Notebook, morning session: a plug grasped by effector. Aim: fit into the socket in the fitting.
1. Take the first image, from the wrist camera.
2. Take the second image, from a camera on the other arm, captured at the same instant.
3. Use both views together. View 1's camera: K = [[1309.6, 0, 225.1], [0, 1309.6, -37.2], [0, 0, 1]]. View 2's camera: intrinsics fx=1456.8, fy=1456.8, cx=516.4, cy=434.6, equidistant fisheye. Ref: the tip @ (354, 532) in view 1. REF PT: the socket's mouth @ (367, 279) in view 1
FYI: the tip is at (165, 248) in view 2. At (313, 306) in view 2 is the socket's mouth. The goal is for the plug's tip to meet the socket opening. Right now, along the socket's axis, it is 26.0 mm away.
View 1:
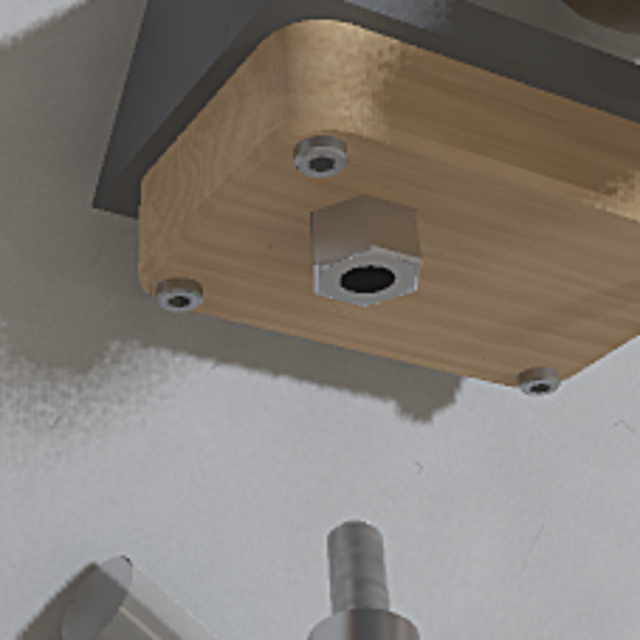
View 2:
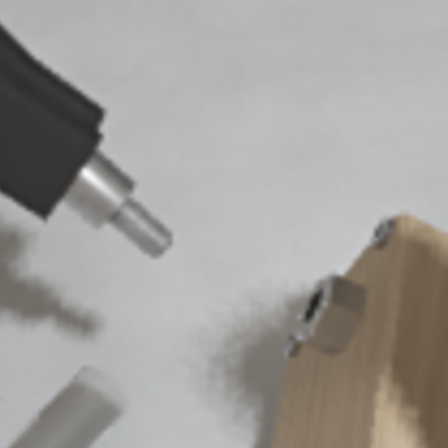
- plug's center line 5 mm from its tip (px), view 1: (358, 579)
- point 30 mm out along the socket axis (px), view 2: (150, 231)
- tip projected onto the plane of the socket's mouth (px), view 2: (304, 311)

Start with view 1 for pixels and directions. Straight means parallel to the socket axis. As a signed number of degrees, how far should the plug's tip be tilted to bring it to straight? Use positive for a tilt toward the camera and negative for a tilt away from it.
+16°

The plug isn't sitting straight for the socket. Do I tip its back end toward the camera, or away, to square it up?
Away

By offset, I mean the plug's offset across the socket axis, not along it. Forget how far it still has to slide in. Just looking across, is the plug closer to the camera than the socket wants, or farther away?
farther away

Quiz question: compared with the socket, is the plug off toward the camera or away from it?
Away from it
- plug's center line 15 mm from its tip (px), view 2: (97, 190)
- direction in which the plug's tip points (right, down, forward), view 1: [0.00, -0.53, 0.85]
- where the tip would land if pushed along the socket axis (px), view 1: (333, 291)

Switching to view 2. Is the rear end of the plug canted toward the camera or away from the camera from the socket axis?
toward

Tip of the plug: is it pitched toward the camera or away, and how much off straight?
Away, 3°
